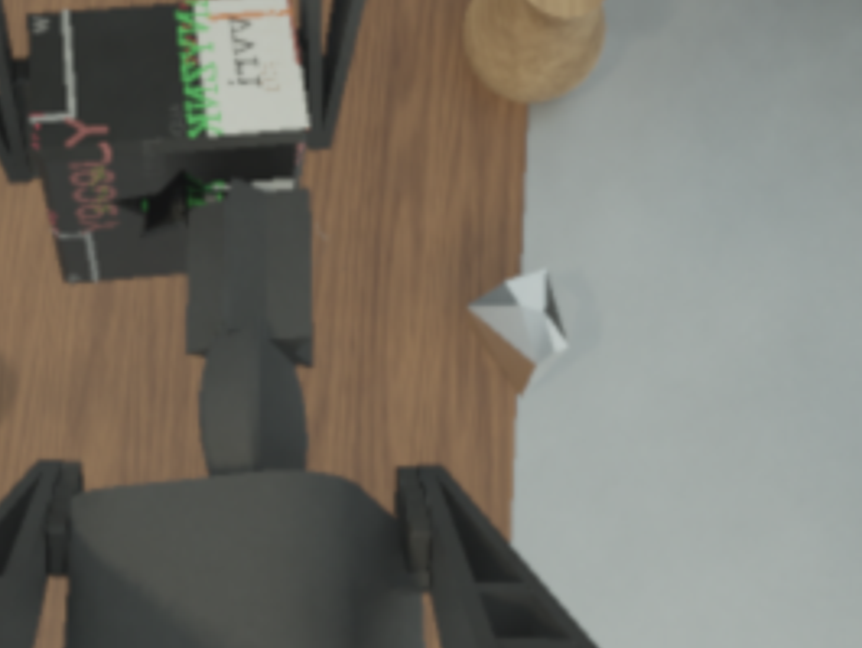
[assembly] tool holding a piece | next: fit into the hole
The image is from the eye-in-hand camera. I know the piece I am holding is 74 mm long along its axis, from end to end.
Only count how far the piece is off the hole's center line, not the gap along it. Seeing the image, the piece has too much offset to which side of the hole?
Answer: The right

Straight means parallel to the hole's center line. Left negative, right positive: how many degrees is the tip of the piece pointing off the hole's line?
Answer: 6.7°

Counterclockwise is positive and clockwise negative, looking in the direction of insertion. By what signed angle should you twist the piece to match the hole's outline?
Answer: -22.9°

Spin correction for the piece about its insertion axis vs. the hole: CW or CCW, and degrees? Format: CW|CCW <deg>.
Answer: CW 22.9
